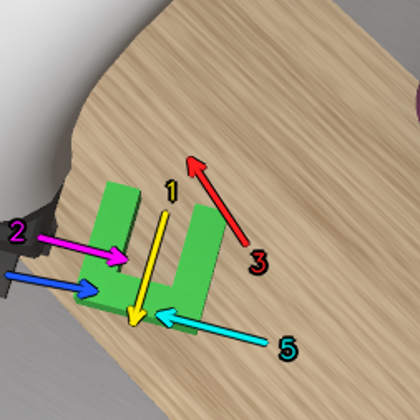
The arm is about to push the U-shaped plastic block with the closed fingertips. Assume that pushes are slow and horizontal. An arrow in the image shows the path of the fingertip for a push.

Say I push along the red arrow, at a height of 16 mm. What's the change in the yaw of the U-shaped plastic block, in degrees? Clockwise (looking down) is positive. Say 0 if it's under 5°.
-30
